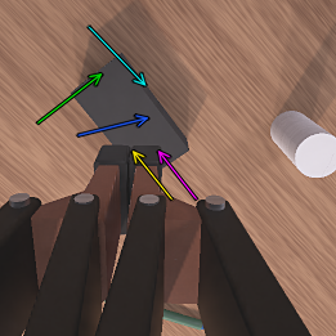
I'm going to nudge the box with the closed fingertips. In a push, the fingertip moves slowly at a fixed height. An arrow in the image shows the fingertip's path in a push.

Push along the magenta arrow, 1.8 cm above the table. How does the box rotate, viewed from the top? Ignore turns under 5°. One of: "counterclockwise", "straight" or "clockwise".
straight

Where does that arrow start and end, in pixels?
From (196, 198) to (159, 151)
